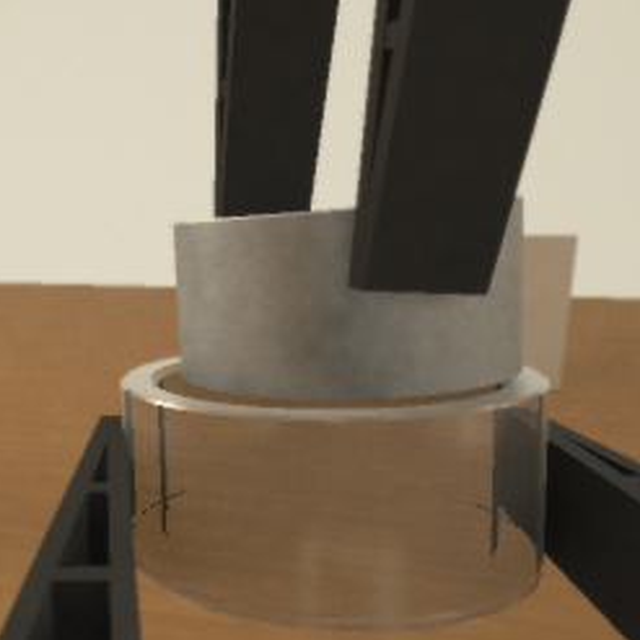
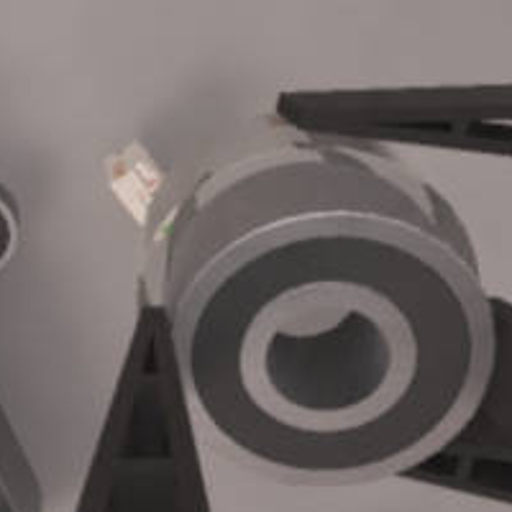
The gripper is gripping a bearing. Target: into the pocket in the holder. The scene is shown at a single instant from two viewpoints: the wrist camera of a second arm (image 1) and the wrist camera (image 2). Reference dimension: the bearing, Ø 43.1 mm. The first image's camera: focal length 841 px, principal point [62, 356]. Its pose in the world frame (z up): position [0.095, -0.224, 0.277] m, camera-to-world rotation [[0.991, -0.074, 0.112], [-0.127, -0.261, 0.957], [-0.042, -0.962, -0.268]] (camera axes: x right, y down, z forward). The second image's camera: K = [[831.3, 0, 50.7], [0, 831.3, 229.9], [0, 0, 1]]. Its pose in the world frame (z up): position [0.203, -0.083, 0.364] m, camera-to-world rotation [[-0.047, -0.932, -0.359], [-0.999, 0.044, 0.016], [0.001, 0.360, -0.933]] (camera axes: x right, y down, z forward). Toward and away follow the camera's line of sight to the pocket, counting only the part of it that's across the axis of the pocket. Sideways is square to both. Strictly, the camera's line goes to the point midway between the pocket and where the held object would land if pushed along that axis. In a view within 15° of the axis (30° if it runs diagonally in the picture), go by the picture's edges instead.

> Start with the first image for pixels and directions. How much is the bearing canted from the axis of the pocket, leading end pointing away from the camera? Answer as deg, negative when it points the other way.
0
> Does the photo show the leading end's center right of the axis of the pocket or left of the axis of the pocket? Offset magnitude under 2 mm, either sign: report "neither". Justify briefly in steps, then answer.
Leading end at [341, 366], pocket at [319, 373]
Gap along the axis ≈ 0.7 mm
Pushed straight in, it lands at [341, 371]
Its miss has a component of 22.2 px right
Scale that way ≈ 7.78 px/mm
Offset = 22.2 / 7.78 = 2.9 mm
Answer: Right
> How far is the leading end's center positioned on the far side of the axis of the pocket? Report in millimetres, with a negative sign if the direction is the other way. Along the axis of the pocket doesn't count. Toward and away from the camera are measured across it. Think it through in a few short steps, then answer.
The first image: leading end at [341, 366], pocket at [319, 373]
The second image: leading end at [303, 291], pocket at [303, 307]
Let g be the gap along the axis, d the offset away from the first image's camera, and s the offset to the right in the first image
s ≈ 2.9 mm
In the first image it looks 0.9 mm out along the axis: 0.98 g + 0.17 d = 0.9
In the second image it looks 0.9 mm across the axis (right is positive): -0.71 d + 0.7 s = 0.9
Solving: g = 0.6 mm, d = 1.6 mm
Answer: 1.6
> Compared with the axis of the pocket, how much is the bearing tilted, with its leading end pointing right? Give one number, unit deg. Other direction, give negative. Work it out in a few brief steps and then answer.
Leading end at [341, 366]
20 mm back along its center line: [337, 217]
If it were straight, that would be at [341, 217]
The difference has a component of 3.7 px left
At about 8.01 px/mm, that's 3.7 / 8.01 = 0.5 mm
Its rear end leans asin(0.5 / 20) = 1° that way, so its leading end points right
Answer: 1
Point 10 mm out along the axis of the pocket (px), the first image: [319, 299]
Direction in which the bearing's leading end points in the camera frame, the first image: [0.08, 0.99, 0.15]
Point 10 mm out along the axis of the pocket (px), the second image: [313, 337]
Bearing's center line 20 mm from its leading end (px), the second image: [325, 356]
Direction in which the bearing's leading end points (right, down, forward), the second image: [0.13, -0.38, 0.92]
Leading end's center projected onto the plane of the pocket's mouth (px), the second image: [302, 289]
